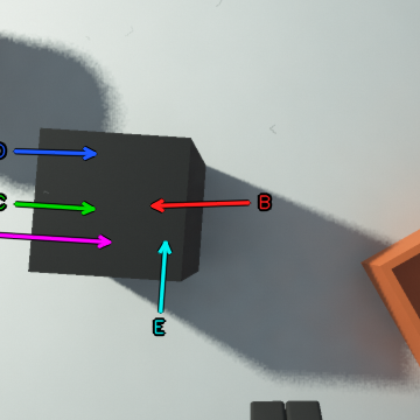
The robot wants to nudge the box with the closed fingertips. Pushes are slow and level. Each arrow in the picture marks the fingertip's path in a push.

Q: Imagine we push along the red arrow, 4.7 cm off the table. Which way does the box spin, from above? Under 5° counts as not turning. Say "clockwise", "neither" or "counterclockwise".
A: neither

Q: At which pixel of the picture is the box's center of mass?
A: (131, 210)

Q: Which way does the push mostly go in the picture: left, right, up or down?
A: left

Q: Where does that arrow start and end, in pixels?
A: From (248, 202) to (152, 205)
